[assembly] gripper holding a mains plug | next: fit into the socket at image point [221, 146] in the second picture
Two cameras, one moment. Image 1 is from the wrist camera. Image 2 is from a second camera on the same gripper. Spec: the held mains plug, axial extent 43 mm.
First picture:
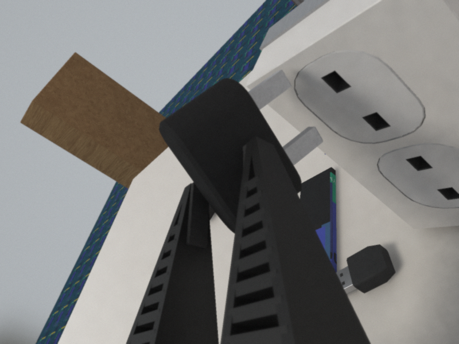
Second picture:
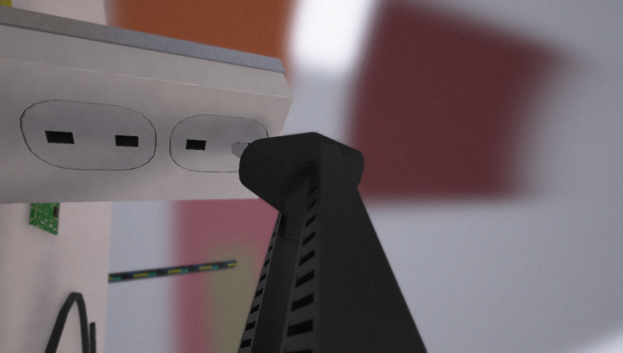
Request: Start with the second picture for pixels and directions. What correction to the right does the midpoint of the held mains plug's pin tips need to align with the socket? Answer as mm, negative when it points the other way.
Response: -17
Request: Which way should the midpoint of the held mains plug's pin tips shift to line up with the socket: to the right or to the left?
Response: Left
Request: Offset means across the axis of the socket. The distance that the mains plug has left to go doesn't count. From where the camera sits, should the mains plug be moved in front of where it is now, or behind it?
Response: behind
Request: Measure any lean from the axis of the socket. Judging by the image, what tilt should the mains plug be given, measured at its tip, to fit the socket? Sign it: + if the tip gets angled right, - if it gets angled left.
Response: 27°
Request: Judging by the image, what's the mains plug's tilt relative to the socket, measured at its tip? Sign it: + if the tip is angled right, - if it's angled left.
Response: -27°
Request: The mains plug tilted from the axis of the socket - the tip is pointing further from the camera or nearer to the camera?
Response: Further
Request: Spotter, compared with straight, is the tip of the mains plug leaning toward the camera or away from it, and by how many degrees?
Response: Away from the camera, 13°
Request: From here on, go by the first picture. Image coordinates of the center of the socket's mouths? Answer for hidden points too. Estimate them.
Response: (356, 102)
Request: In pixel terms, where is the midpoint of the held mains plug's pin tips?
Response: (301, 106)
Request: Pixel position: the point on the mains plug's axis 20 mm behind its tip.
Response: (256, 140)
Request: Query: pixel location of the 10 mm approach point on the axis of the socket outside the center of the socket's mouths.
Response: (350, 125)
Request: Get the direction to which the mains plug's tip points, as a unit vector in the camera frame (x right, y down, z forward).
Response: [0.77, -0.60, 0.22]
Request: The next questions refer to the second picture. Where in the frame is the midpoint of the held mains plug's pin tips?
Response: (258, 144)
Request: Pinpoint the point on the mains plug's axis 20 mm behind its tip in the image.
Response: (287, 160)
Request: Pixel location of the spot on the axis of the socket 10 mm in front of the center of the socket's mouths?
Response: (223, 161)
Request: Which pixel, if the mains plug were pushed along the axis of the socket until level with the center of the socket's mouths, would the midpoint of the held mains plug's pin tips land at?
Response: (254, 131)
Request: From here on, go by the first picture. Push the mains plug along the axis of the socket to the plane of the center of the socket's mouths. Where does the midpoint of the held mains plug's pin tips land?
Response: (307, 88)
